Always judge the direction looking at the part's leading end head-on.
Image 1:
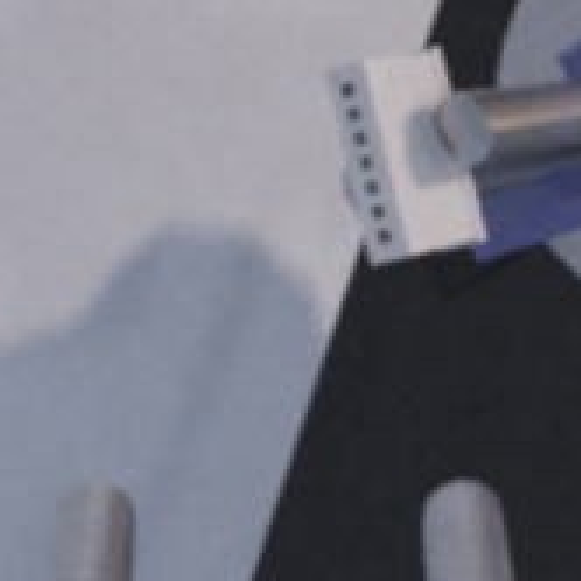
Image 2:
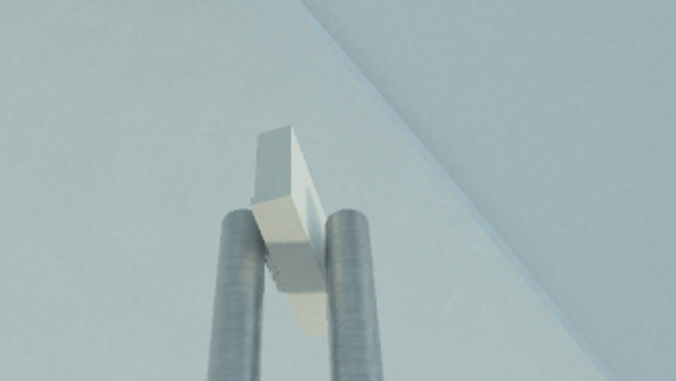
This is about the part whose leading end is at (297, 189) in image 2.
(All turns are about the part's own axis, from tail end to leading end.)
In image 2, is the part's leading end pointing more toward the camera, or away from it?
away

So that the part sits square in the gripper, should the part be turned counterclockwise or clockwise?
counterclockwise

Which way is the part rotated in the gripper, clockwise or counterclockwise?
clockwise
